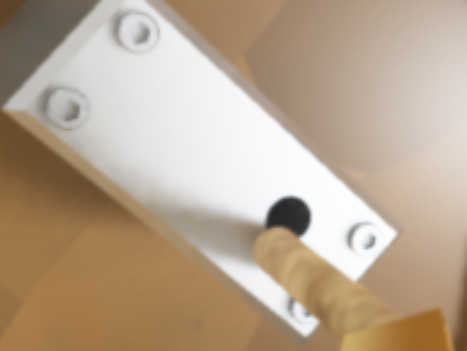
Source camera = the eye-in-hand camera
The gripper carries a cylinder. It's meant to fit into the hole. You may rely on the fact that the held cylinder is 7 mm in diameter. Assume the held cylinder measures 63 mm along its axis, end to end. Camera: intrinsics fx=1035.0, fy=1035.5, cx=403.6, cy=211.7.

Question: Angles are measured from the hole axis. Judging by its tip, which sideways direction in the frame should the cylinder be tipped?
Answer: Right

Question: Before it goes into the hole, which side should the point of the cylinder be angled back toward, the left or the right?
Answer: It should be angled back toward the right.

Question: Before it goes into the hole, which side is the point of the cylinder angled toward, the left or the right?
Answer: It's angled toward the left.

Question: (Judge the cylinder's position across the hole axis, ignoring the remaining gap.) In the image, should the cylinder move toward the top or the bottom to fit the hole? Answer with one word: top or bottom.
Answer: top

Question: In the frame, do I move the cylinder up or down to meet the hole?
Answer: up

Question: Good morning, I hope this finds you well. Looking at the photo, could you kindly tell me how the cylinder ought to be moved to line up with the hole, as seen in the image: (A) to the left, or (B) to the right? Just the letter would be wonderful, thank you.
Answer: B

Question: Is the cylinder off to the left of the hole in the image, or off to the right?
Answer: It's off to the left.

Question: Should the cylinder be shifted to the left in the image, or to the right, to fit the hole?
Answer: It should be shifted to the right.
